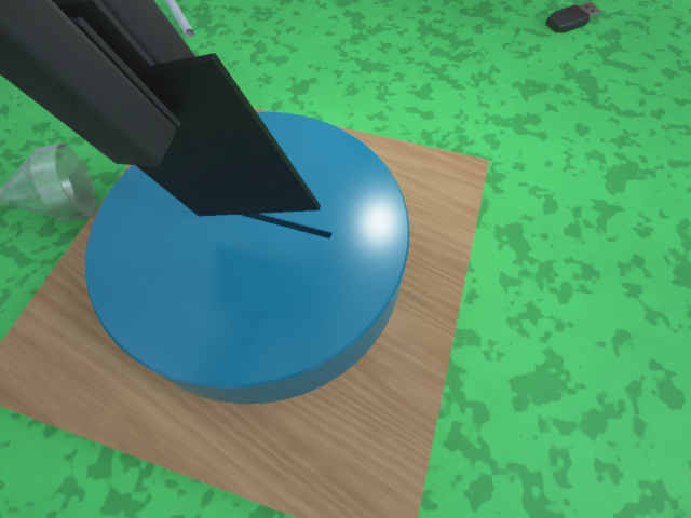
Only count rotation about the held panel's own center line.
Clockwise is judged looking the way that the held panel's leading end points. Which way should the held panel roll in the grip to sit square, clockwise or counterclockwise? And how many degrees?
clockwise, 9.4 deg
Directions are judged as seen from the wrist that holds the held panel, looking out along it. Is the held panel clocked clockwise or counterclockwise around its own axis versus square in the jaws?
counterclockwise
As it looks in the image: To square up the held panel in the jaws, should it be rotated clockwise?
yes
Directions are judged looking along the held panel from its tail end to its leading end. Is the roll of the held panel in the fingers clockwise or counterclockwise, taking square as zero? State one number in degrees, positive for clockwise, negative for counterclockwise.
-9.4
